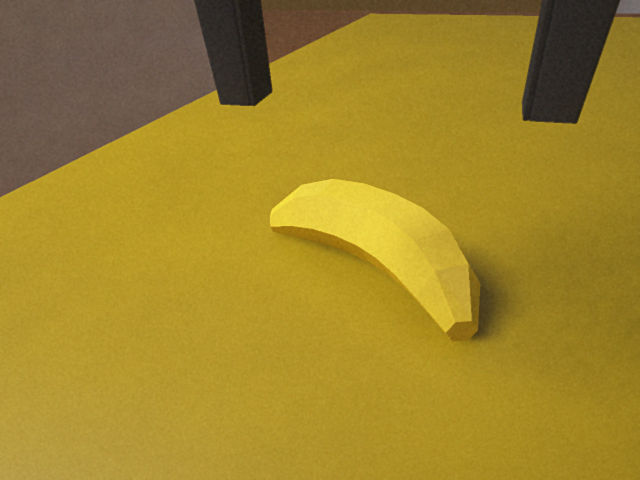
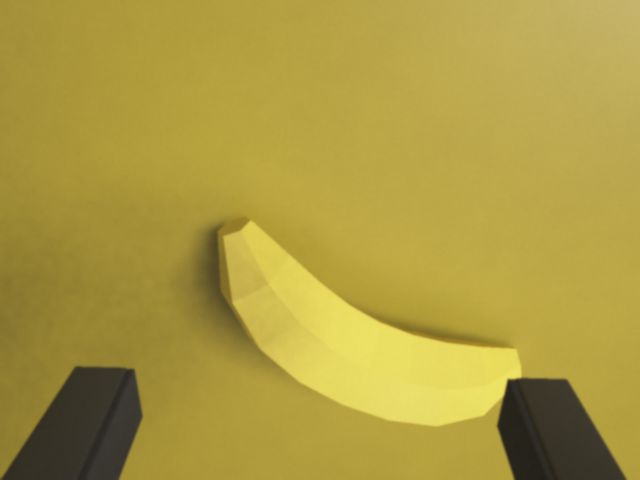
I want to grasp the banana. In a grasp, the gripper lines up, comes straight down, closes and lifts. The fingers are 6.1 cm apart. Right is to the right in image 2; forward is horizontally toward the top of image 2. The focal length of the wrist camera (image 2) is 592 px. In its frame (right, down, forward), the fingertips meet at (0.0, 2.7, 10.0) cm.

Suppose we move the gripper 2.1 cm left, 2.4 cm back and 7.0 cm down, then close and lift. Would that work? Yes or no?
No
